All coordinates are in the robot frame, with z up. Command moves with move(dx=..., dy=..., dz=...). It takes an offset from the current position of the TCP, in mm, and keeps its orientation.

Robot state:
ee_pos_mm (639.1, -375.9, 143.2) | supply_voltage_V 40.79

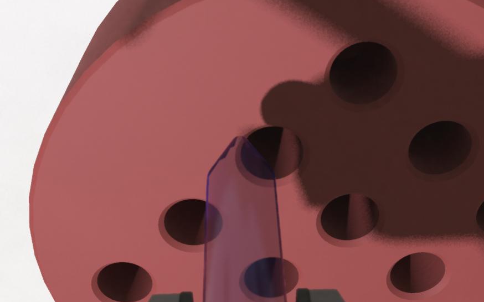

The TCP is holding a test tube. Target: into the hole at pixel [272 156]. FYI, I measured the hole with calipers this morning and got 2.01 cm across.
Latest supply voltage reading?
40.79 V
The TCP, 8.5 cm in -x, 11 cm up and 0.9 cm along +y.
move(dx=-85.0, dy=9.0, dz=110.0)
